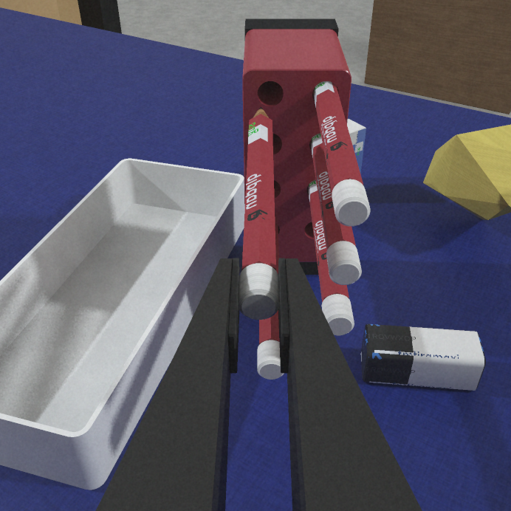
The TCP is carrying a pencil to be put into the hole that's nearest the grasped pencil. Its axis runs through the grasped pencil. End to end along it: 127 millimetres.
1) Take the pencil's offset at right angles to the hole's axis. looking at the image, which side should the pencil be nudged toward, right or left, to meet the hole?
right
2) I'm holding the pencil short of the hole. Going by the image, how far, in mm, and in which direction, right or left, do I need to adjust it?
4.2 mm, right
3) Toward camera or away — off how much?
3.6 mm away from the camera.
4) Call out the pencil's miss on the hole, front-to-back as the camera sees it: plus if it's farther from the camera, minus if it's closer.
+3.6 mm
